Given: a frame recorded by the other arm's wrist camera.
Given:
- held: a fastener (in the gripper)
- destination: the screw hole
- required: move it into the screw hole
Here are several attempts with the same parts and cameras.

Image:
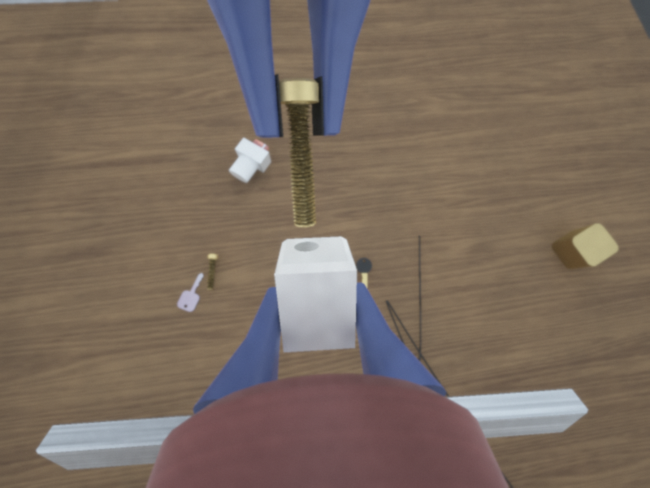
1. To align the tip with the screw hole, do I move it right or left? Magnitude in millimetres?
0.0 mm

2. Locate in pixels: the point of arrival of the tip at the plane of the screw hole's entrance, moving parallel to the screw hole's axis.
[306, 246]

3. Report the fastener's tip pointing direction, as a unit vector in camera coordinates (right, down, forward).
[0.03, 0.92, 0.39]

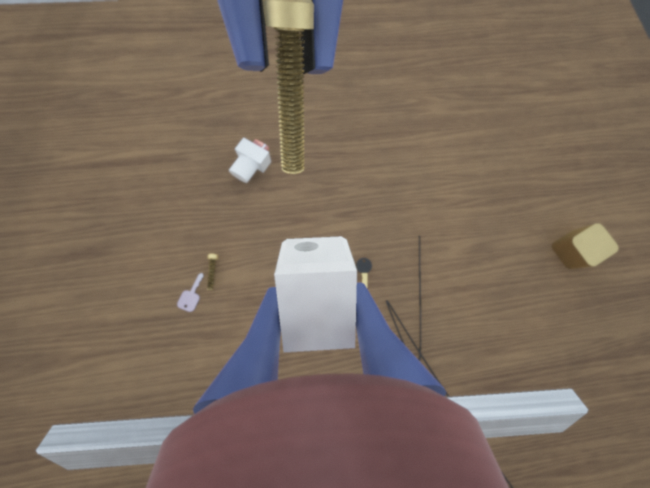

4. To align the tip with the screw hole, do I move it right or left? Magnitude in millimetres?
Right, 3.0 mm

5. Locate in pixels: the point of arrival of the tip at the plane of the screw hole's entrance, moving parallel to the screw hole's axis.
[298, 241]

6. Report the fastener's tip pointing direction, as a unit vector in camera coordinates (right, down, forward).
[-0.05, 0.77, 0.64]

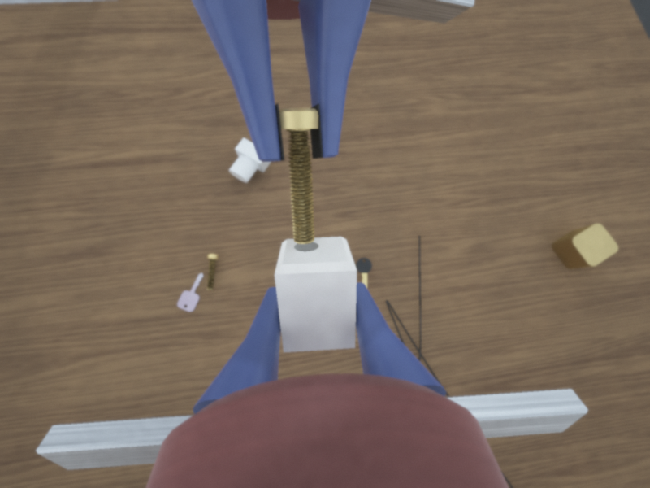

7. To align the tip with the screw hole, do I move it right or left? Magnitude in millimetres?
Right, 0.7 mm

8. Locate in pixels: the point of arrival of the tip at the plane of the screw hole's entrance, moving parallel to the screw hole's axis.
[304, 244]

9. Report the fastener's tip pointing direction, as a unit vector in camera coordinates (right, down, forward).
[0.02, 0.92, 0.40]

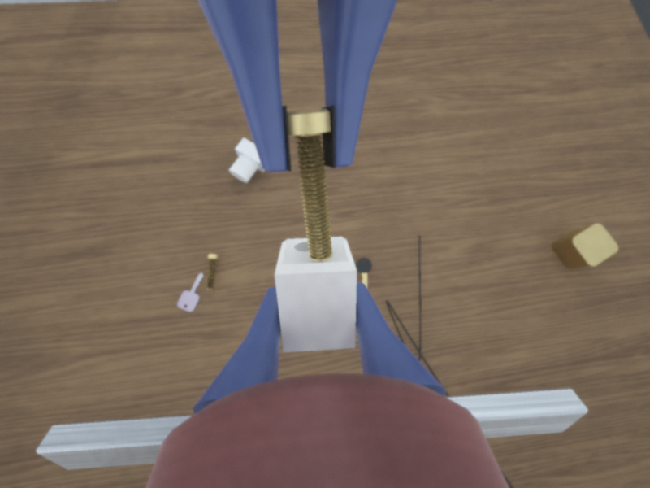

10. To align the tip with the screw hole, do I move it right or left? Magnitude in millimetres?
Left, 4.9 mm

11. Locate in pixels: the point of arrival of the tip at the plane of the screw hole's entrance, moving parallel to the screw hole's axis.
[321, 257]

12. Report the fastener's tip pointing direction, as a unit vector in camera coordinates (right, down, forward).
[0.09, 0.90, 0.42]

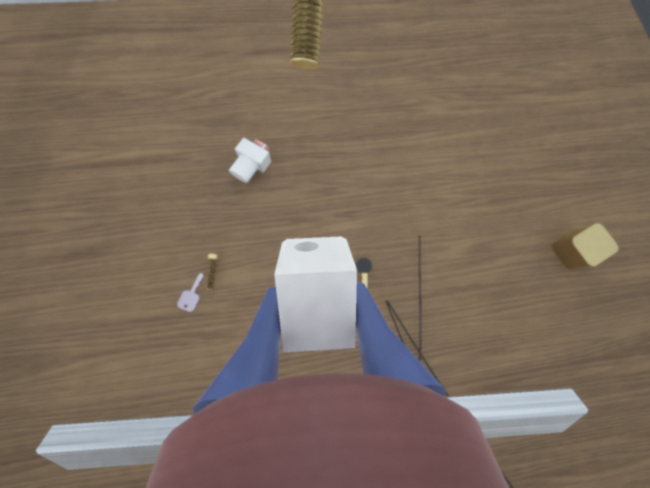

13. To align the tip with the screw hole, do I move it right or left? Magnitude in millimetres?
Left, 2.5 mm

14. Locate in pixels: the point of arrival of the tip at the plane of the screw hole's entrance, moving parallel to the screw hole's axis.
[313, 252]

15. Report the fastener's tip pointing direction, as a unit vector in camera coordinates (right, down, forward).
[-0.09, 0.94, 0.32]

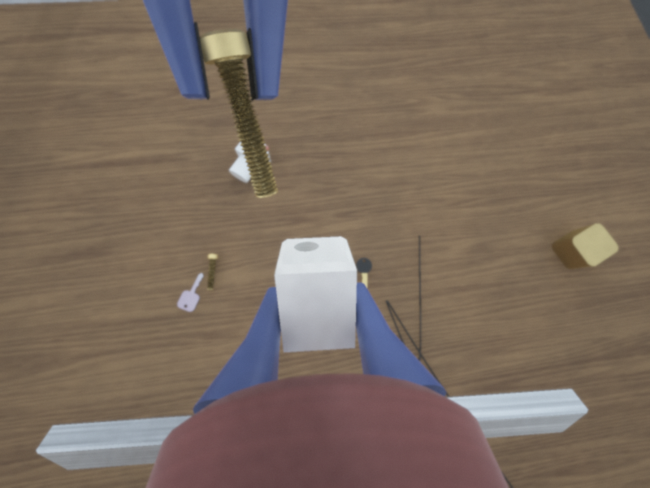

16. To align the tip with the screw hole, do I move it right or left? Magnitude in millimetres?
Right, 12.2 mm

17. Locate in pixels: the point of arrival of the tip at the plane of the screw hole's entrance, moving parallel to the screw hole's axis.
[273, 246]

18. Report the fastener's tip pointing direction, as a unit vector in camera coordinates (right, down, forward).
[0.16, 0.85, 0.50]

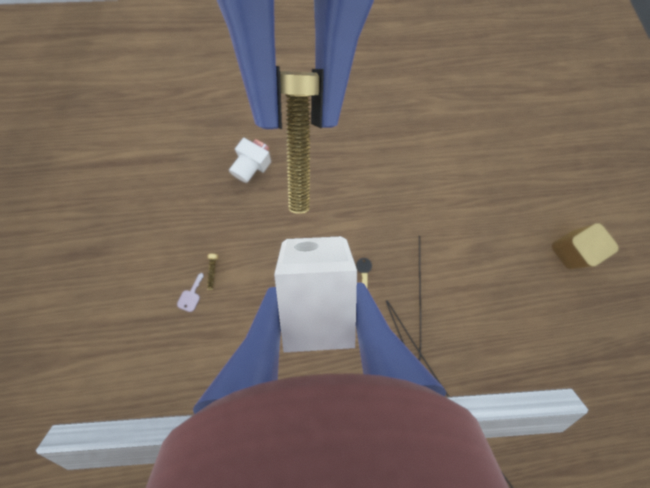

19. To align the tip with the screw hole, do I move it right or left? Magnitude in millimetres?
Right, 1.9 mm

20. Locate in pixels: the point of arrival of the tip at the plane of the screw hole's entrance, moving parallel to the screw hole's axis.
[301, 238]

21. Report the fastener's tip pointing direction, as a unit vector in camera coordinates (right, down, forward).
[-0.04, 0.85, 0.53]

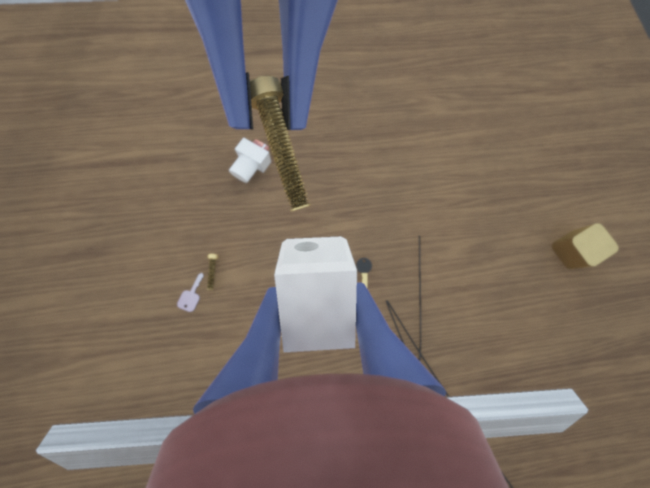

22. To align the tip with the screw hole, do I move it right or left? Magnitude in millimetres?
Right, 1.2 mm

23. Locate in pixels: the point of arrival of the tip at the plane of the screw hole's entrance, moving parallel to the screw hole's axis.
[303, 242]

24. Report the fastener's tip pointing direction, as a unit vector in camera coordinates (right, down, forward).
[0.29, 0.95, 0.13]
